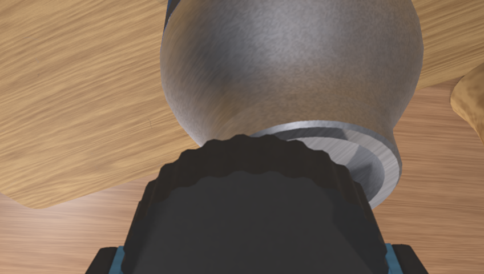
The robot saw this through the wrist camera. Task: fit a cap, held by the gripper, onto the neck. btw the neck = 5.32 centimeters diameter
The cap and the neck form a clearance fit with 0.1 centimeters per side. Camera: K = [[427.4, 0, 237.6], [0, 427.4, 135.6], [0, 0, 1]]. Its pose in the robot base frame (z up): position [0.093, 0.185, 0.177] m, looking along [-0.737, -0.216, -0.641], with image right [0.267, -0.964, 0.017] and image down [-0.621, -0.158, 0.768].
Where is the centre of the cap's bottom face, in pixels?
[253, 235]
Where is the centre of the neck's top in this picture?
[304, 187]
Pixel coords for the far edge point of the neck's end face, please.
[304, 229]
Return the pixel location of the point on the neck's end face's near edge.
[303, 127]
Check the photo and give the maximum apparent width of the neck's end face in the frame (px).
187 px
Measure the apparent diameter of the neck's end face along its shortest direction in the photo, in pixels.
102 px
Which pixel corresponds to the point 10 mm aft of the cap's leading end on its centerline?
[253, 265]
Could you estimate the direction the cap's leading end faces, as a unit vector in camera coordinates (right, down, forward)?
[0.02, -0.50, 0.87]
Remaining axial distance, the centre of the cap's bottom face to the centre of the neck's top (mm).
14.6 mm
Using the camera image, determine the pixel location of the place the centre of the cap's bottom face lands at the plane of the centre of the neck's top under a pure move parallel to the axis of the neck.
[250, 187]
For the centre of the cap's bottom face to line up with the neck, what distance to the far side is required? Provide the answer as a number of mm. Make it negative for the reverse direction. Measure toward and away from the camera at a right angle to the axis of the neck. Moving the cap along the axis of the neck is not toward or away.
2.2
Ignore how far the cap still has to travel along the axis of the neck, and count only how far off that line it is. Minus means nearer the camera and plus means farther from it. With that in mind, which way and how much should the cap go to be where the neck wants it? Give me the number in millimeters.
+2.2 mm
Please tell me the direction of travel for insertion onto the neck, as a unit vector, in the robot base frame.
[0.00, 0.00, -1.00]
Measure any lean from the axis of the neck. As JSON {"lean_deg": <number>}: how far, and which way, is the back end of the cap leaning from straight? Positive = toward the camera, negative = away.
{"lean_deg": 20}
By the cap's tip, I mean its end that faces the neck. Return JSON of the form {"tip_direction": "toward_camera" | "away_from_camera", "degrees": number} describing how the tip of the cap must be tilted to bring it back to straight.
{"tip_direction": "toward_camera", "degrees": 20}
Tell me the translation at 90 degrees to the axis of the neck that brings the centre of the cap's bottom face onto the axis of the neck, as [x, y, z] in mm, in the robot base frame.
[3.5, -14.4, 0.0]
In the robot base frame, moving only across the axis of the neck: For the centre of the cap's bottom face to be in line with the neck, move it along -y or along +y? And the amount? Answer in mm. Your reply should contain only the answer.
-y, 14.4 mm
